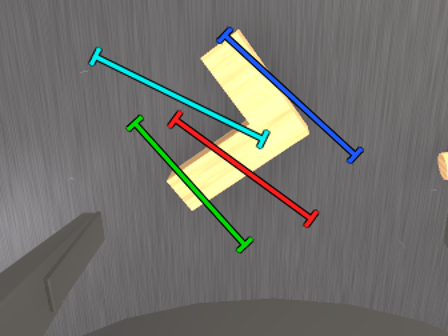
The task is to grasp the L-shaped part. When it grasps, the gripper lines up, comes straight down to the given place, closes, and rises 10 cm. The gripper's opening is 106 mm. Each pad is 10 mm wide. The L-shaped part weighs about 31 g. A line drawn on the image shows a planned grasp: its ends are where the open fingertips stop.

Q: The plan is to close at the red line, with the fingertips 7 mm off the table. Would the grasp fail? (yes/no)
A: no
